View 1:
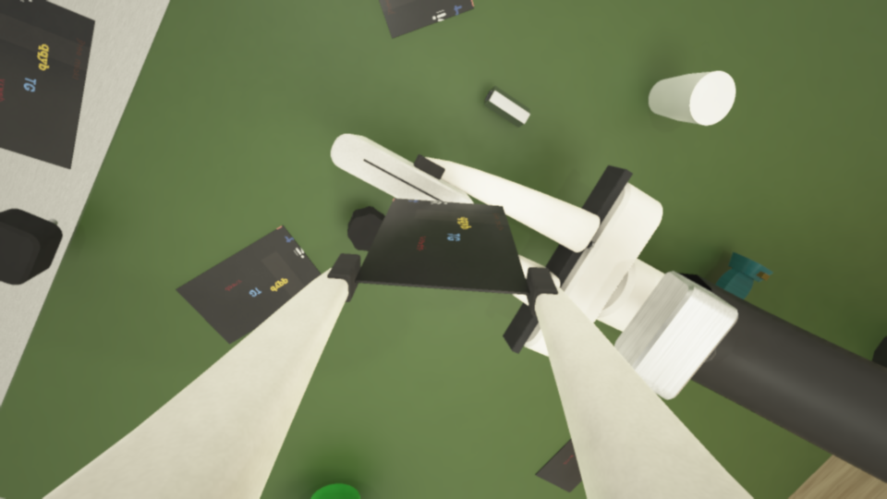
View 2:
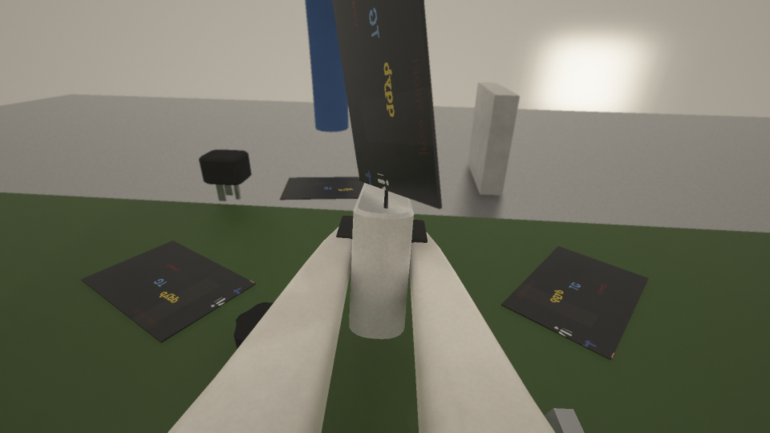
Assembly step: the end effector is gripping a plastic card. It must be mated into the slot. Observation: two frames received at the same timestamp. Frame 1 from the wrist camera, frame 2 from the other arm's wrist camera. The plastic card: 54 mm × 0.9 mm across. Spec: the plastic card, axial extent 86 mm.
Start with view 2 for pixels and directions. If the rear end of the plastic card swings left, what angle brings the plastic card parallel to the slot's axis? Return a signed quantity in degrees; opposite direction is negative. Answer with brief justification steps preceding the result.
Leading end at x=391, y=192
50 mm back along its center line: x=368, y=7
If it were straight, that would be at x=403, y=7
The difference has a component of 35.0 px left
At about 3.78 px/mm, that's 35.0 / 3.78 = 9.3 mm
Its rear end leans asin(9.3 / 50) = 11° that way, so its leading end points right
Answer: -11

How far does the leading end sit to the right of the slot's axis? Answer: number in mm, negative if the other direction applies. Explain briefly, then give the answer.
Leading end at x=391, y=192, slot at x=386, y=190
Gap along the axis ≈ 3.2 mm
Pushed straight in, it lands at x=391, y=202
Its miss has a component of 5.4 px right
Scale that way ≈ 3.03 px/mm
Offset = 5.4 / 3.03 = 1.8 mm
Answer: 1.8

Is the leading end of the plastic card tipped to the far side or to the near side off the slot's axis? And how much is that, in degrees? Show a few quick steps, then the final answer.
If it were straight, the plastic card would be seen about 79° from end-on
It's seen about 77° from end-on
Its rear end leans 79 - 77 = 2° to the near side, so its leading end points to the far side
Answer: 2 degrees to the far side

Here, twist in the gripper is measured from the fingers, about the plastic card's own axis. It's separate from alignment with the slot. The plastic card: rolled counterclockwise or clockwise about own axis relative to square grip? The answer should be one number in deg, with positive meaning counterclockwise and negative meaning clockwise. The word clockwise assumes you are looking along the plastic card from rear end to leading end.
0

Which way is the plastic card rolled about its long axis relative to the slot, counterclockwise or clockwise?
counterclockwise

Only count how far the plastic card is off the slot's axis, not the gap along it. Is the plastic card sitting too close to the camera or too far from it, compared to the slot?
Too close
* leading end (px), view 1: x=448, y=202
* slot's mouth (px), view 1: x=412, y=186
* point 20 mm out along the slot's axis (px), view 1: x=411, y=190
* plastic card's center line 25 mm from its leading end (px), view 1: x=447, y=219
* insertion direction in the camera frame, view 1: [-0.03, -0.24, 0.97]
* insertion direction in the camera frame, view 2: [-0.06, 0.97, 0.25]
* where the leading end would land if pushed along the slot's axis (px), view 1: x=448, y=201
